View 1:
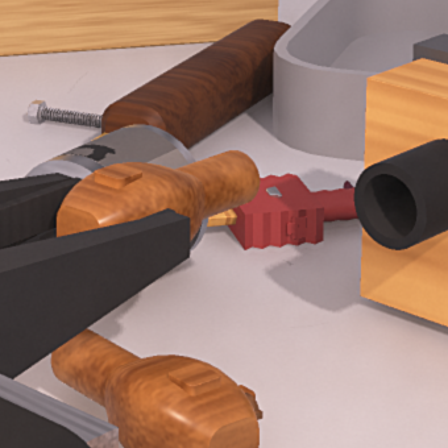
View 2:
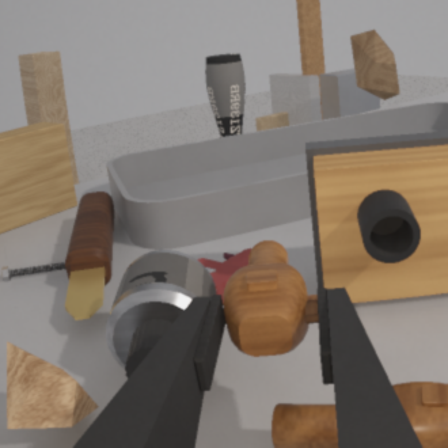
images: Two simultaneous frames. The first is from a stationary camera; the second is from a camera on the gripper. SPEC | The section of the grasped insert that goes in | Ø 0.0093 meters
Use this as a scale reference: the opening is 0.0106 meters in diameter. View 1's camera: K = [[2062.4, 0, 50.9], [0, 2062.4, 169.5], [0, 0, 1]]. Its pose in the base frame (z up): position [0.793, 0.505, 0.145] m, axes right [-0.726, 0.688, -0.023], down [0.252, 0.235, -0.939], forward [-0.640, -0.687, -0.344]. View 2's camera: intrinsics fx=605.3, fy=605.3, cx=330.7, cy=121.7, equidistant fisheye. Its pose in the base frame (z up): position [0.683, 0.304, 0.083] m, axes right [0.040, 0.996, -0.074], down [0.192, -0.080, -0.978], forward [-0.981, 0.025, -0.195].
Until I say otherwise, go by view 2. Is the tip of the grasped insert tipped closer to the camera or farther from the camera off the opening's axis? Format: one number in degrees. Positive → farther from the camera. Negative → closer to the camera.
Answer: 2

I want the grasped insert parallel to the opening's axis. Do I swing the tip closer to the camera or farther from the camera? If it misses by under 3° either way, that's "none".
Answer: none

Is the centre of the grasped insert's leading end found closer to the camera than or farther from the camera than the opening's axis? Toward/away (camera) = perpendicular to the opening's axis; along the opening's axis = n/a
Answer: Farther

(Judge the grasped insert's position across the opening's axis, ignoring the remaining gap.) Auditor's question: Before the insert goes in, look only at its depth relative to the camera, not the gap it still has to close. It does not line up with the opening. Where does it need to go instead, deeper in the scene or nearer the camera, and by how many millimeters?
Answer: Nearer the camera, 1 mm

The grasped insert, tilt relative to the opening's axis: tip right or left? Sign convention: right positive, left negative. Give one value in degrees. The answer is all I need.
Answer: -3
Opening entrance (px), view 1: (389, 206)
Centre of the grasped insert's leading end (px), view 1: (239, 176)
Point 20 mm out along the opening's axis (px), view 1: (307, 241)
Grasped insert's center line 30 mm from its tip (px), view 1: (118, 219)
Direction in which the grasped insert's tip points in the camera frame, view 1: [0.69, -0.22, 0.68]
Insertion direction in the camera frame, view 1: [0.73, -0.25, 0.64]
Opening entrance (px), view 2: (391, 236)
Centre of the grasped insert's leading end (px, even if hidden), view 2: (268, 257)
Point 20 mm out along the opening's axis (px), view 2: (404, 271)
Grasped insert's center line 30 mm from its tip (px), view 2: (266, 314)
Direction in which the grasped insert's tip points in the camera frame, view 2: [-0.08, -0.15, 0.99]
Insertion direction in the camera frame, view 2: [-0.04, -0.19, 0.98]
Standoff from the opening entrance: 2 mm
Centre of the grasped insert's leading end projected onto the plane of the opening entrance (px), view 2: (269, 254)
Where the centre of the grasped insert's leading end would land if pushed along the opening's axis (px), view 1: (246, 173)
